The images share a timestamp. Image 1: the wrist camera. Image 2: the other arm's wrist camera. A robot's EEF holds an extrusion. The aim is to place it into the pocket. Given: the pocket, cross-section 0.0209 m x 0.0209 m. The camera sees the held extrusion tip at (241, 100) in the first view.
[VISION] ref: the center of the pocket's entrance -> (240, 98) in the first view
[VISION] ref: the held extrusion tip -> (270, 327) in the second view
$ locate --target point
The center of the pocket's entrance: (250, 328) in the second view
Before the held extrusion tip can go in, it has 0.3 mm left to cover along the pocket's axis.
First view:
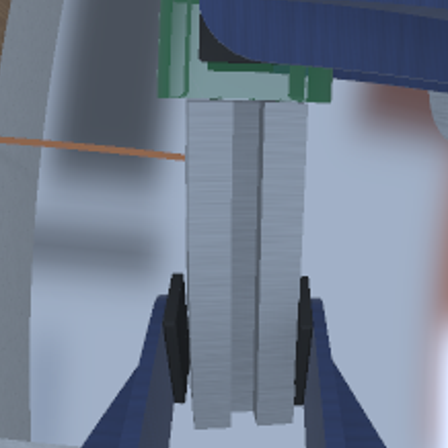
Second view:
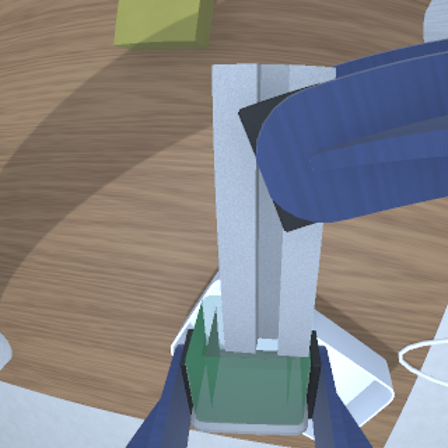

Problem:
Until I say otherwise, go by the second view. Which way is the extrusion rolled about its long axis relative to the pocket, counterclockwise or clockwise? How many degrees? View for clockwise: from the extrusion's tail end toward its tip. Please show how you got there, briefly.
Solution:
Across its tip, its midline runs from (231, 325) to (308, 330)
Matched to the pocket, that would run from (231, 326) to (308, 328)
So it's rolled about 4° clockwise
Answer: clockwise, 4°
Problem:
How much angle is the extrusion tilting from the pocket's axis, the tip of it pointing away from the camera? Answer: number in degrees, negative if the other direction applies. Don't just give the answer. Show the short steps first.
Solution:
If it were straight, the extrusion would be seen about 52° from end-on
It's seen about 51° from end-on
Its tail end leans 52 - 51 = 1° toward the camera, so its tip points away from the camera
Answer: 1
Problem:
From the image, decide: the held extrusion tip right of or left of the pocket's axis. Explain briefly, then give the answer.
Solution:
Tip at (270, 327), pocket at (250, 328)
Gap along the axis ≈ 0.3 mm
Pushed straight in, it lands at (270, 328)
Its miss has a component of 19.5 px right
Scale that way ≈ 3.87 px/mm
Offset = 19.5 / 3.87 = 5.0 mm
Answer: right
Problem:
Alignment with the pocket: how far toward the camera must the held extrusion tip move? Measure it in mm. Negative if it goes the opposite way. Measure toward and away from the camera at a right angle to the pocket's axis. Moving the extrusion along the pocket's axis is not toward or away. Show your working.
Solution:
The second view: tip at (270, 327), pocket at (250, 328)
The first view: tip at (241, 100), pocket at (240, 98)
Let g be the gap along the axis, d the offset away from the second view's camera, and s the offset to the right in the second view
s ≈ 5.0 mm
In the second view it looks 0.1 mm out along the axis: 0.78 g + 0.62 d - 0.02 s = 0.1
In the first view it looks 0.2 mm across the axis (right is positive): -1.0 d + 0.02 s = 0.2
Solving: g = 0.3 mm, d = -0.1 mm
Answer: -0.1
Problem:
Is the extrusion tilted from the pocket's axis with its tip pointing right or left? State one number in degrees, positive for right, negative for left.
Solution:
0
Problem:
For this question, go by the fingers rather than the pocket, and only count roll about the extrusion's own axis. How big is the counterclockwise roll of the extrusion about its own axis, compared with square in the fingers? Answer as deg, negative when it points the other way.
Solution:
-9
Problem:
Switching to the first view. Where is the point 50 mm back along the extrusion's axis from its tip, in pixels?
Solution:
(238, 349)
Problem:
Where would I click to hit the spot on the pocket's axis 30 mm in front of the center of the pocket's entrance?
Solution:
(236, 248)
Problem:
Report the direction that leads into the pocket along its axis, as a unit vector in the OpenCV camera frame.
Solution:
[0.05, -0.95, -0.32]
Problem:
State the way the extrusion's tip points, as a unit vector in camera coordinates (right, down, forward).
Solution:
[0.03, -0.95, -0.33]
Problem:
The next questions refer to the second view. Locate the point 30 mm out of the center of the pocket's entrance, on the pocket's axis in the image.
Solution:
(249, 219)
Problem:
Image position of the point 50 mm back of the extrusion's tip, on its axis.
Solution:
(275, 127)
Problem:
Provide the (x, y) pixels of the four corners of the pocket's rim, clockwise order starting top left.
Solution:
(215, 304), (290, 306), (292, 357), (204, 354)
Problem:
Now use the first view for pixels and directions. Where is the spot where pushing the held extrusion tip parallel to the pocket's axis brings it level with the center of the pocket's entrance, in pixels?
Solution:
(241, 98)
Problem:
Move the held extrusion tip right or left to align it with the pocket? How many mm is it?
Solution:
left, 0.2 mm
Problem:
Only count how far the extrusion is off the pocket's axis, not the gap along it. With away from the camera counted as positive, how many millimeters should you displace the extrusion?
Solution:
5.0 mm
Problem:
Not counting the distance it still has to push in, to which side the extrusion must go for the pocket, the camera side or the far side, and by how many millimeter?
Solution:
To the far side, 5.0 mm.
